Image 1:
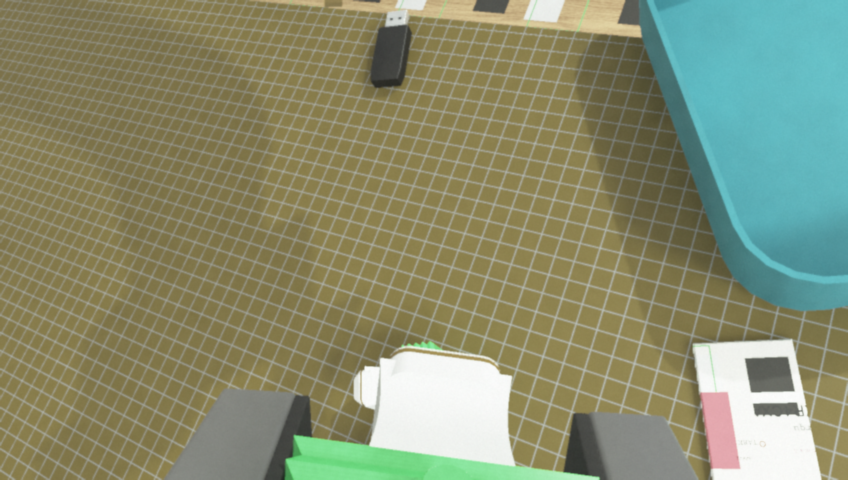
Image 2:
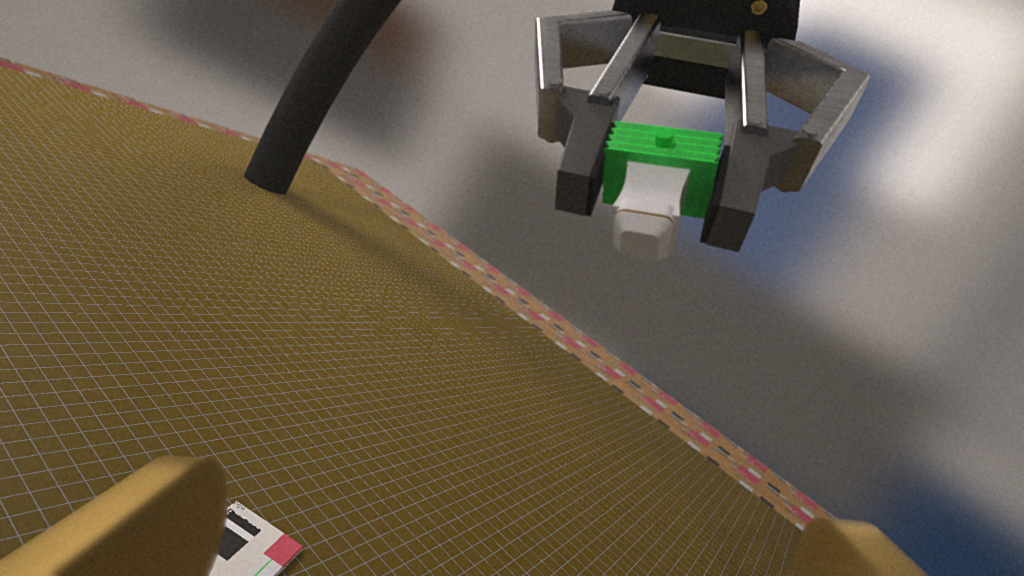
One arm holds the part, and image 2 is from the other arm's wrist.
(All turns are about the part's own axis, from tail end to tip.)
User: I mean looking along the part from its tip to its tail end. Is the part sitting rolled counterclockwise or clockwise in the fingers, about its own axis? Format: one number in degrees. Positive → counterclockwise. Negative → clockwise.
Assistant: 5
